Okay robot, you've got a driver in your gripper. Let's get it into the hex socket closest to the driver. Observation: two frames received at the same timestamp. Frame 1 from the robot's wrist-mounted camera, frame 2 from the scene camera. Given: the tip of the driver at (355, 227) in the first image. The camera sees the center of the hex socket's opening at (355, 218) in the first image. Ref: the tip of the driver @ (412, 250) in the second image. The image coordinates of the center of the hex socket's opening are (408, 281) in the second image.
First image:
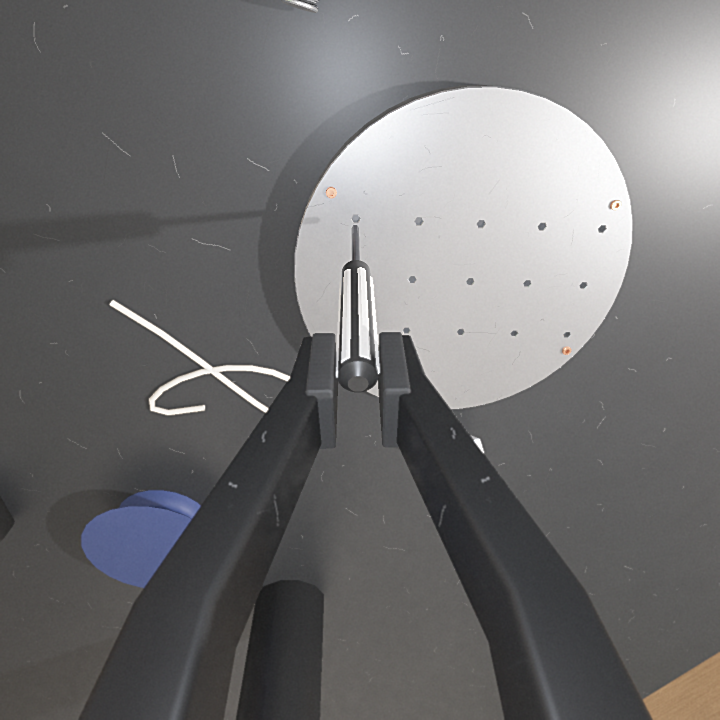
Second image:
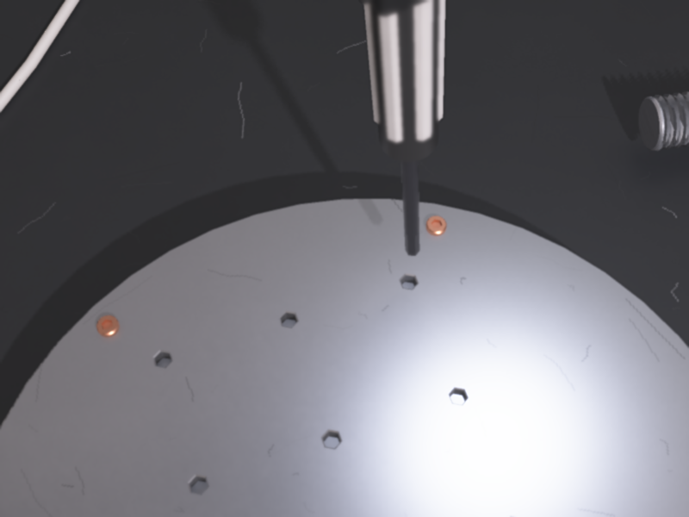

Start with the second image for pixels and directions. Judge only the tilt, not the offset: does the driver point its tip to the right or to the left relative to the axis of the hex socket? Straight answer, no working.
right

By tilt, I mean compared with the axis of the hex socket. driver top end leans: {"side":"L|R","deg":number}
{"side":"L","deg":5}

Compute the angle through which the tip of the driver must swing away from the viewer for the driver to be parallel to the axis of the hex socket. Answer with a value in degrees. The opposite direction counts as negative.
-2

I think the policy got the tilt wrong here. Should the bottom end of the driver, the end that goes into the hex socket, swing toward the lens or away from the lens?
toward

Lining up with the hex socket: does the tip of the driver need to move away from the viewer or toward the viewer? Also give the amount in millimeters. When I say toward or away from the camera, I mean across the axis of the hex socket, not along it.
toward, 0.5 mm
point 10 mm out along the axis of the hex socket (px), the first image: (356, 224)
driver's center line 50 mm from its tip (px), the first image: (356, 276)
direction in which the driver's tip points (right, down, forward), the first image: [-0.02, -0.61, 0.80]
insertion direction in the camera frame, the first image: [-0.04, -0.53, 0.85]
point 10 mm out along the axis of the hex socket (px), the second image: (411, 262)
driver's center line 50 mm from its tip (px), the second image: (408, 129)
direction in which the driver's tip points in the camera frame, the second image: [0.08, 0.46, 0.89]
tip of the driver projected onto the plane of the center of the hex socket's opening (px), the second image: (407, 279)
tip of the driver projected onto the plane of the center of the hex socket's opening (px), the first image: (354, 219)

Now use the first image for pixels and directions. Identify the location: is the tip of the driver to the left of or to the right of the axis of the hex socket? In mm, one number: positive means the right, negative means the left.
-0.6
